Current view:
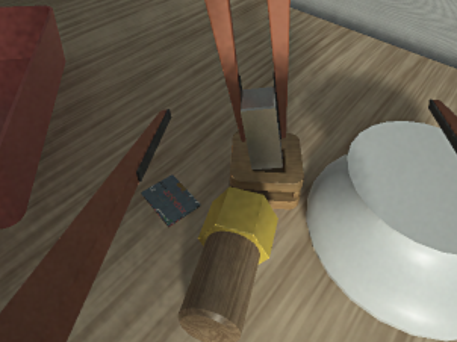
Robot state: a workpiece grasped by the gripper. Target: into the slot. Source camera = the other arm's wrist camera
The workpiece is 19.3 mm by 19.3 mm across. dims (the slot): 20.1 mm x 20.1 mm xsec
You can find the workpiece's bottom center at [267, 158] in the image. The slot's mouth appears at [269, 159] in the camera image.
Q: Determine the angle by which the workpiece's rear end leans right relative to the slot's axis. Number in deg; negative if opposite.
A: -11
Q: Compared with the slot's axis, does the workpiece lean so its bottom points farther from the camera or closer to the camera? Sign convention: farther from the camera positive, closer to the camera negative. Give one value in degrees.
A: 2
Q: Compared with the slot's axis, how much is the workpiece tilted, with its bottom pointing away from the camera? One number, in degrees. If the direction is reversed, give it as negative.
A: 2
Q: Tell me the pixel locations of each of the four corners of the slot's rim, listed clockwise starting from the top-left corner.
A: [253, 147], [283, 149], [285, 172], [253, 170]
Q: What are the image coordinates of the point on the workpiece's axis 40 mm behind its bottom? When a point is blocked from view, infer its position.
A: [259, 110]
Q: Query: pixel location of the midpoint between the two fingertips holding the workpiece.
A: [263, 139]
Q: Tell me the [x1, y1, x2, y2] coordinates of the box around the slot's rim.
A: [253, 147, 285, 172]
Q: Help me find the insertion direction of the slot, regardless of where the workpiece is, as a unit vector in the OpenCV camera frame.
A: [-0.06, 0.81, 0.58]
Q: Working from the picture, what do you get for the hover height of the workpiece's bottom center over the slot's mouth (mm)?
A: 2.8 mm
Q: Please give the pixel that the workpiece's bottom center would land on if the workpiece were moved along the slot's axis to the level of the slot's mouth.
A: [266, 161]
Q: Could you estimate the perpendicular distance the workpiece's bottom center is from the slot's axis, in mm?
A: 2.3 mm
